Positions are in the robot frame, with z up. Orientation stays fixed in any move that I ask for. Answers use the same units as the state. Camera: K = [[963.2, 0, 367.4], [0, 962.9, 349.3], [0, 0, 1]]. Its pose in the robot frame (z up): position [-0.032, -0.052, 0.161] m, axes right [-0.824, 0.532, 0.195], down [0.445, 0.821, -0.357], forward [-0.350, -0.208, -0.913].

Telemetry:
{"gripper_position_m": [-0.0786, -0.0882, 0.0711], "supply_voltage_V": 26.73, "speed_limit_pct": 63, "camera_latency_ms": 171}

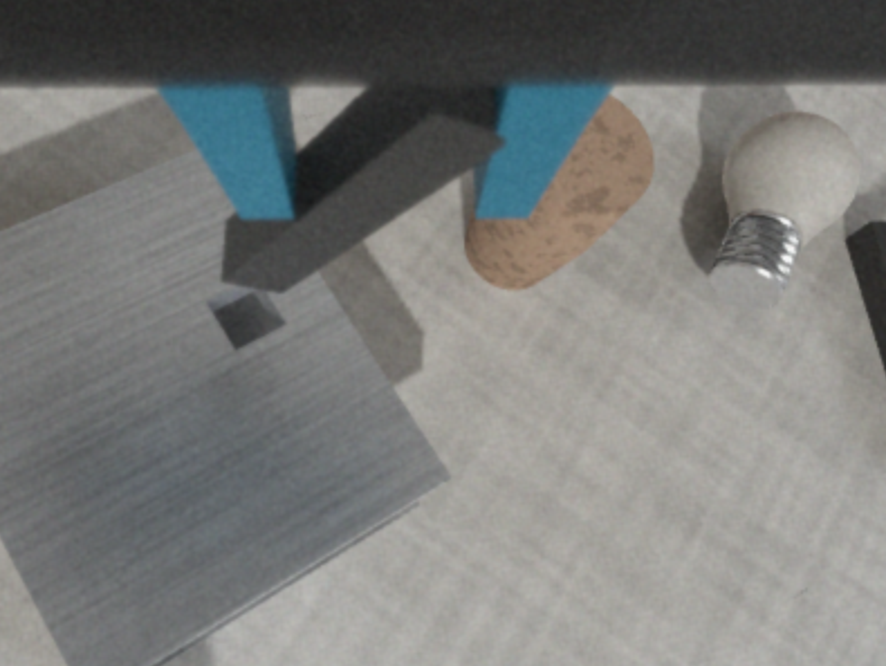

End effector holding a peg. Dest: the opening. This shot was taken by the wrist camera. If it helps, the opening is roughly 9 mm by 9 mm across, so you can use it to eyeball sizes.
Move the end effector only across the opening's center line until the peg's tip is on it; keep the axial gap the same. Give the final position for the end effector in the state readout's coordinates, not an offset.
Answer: [-0.0802, -0.0890, 0.0711]
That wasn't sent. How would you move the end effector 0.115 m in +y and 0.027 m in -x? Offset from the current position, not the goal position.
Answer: [-0.0270, 0.1150, 0.0000]
